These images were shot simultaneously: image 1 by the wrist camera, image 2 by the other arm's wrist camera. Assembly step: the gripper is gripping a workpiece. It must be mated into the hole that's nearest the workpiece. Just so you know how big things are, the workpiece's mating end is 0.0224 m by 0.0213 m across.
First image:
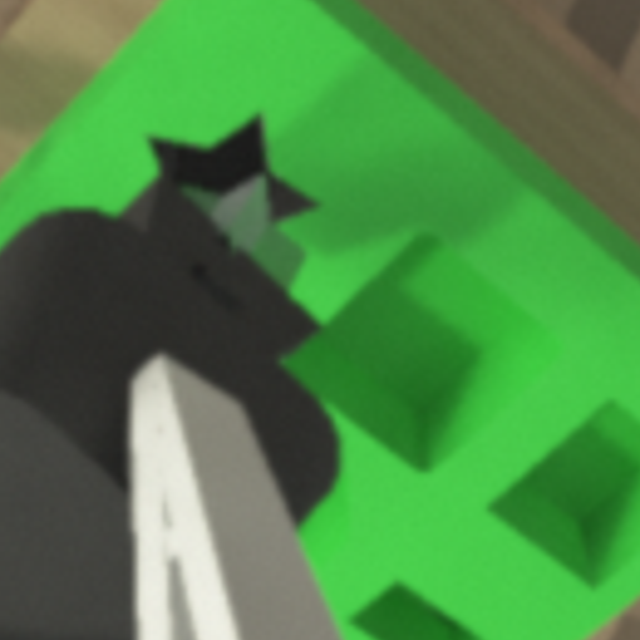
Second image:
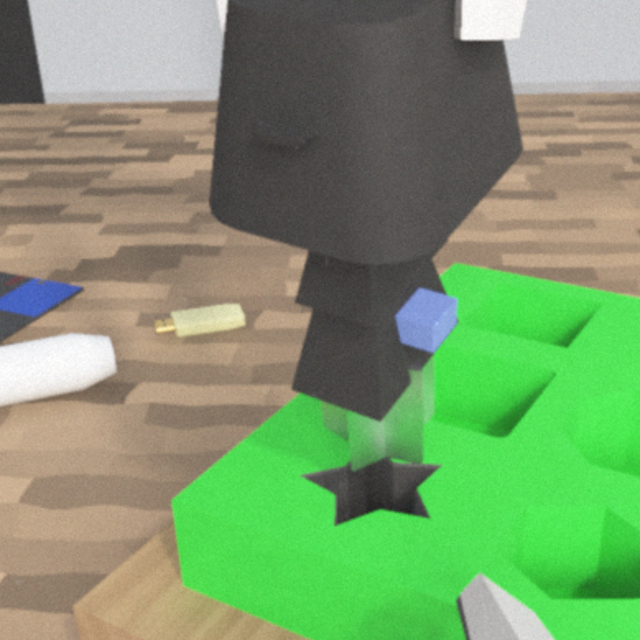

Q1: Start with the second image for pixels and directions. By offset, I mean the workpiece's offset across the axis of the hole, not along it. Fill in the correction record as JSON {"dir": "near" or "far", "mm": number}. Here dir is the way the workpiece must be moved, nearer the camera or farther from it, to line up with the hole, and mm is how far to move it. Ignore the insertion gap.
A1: {"dir": "near", "mm": 2.4}
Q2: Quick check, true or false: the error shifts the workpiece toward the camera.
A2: False
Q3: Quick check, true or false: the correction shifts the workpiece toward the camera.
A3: True
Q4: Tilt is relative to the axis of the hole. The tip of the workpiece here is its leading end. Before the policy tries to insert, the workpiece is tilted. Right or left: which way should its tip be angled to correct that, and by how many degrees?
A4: Left, 2 degrees
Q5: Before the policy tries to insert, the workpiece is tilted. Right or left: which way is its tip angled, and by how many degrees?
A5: Right, 2 degrees
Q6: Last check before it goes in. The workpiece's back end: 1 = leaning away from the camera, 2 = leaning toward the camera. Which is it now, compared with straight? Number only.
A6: 2
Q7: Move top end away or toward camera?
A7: away
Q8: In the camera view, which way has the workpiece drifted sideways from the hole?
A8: To the right
